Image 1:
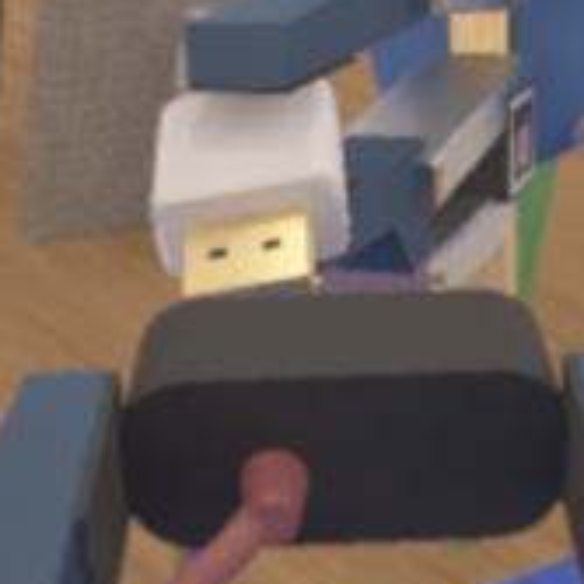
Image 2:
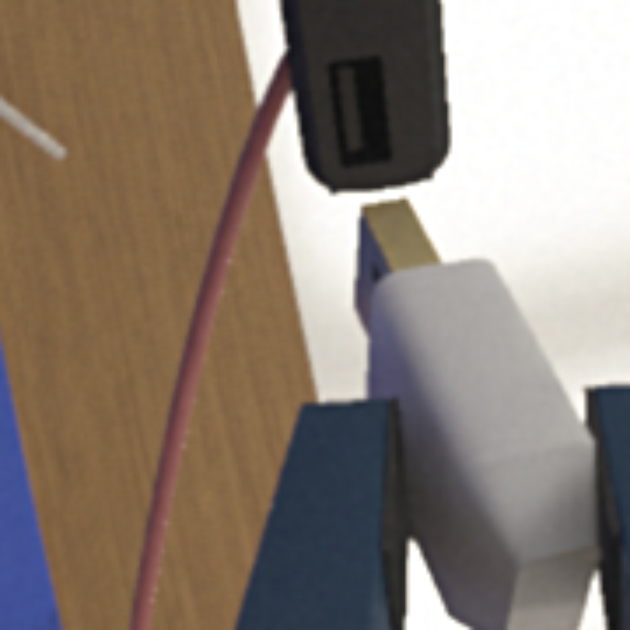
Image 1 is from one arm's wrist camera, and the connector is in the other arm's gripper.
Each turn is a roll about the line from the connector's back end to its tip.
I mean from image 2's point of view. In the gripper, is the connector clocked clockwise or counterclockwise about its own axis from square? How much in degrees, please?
9 degrees clockwise
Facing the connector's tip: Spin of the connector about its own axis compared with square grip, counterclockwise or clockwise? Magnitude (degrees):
9 degrees counterclockwise
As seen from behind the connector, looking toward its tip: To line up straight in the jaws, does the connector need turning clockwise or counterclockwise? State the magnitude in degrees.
9 degrees counterclockwise
